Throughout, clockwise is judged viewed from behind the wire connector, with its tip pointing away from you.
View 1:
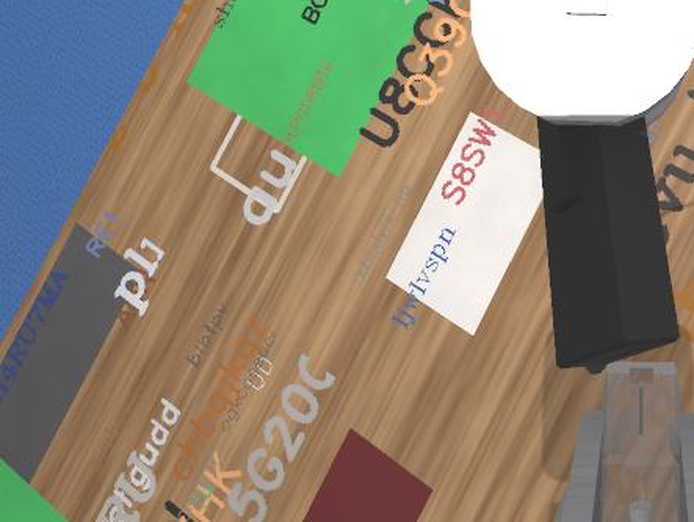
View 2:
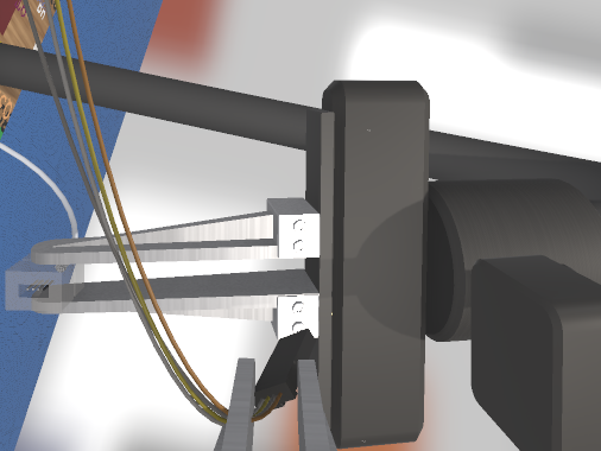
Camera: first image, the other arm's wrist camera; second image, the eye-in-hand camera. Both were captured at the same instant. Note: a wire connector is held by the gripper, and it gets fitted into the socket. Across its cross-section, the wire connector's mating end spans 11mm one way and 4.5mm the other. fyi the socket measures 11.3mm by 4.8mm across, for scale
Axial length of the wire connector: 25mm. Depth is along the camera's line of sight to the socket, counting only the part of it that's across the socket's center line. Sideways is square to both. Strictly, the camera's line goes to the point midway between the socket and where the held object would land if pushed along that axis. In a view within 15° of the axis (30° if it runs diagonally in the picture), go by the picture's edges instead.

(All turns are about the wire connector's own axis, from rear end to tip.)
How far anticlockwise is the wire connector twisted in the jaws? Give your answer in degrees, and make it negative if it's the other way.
33

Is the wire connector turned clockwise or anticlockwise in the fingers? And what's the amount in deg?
Anticlockwise, 33°
